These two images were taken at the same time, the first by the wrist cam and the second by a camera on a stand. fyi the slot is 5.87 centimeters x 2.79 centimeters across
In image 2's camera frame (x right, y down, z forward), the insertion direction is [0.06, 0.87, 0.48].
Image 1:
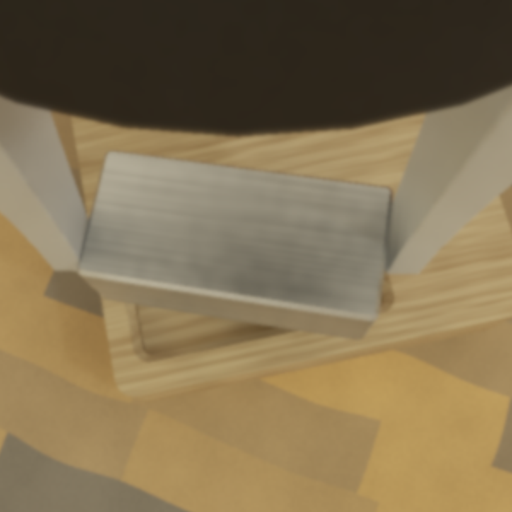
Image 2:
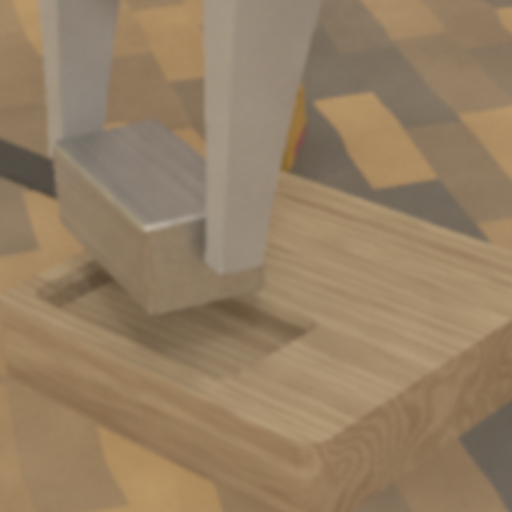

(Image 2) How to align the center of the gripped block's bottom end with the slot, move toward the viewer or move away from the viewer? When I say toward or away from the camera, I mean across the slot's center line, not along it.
toward

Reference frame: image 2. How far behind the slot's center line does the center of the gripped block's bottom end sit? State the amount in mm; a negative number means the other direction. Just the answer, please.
2.4

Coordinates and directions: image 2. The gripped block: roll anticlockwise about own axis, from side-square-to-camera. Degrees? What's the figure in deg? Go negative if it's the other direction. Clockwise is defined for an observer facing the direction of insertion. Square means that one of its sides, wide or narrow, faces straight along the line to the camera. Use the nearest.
20

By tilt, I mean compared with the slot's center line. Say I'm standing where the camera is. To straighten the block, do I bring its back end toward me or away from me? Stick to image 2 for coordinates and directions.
Toward

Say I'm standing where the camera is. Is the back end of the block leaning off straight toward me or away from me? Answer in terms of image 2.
Away

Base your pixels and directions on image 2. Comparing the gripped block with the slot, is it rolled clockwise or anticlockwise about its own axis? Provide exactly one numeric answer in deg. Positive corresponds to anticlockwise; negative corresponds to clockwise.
-22

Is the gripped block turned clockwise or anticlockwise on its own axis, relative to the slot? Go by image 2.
clockwise

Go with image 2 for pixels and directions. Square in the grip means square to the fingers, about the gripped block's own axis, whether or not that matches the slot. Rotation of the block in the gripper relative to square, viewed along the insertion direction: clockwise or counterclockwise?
Clockwise

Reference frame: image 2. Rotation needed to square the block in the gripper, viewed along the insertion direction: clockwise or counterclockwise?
Counterclockwise

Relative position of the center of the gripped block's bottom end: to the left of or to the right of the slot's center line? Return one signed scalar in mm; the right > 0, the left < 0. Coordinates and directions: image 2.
-2.1

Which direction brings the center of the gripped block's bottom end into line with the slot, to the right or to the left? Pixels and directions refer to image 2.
right
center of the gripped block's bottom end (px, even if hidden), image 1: (239, 261)
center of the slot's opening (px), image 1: (253, 272)
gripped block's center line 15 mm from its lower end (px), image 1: (236, 239)
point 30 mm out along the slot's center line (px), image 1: (255, 234)
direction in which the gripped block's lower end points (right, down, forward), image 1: [0.08, 0.28, 0.96]
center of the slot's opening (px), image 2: (172, 308)
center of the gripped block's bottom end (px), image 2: (158, 256)
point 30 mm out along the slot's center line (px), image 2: (162, 188)
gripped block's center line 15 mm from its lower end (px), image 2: (153, 194)
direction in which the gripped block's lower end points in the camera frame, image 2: [0.06, 0.90, 0.43]
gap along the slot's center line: 12.2 mm
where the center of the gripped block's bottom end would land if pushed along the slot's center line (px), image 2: (162, 303)
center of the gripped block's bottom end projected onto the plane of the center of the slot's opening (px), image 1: (239, 275)

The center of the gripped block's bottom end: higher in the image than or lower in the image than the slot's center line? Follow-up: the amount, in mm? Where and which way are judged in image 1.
lower, 0.6 mm
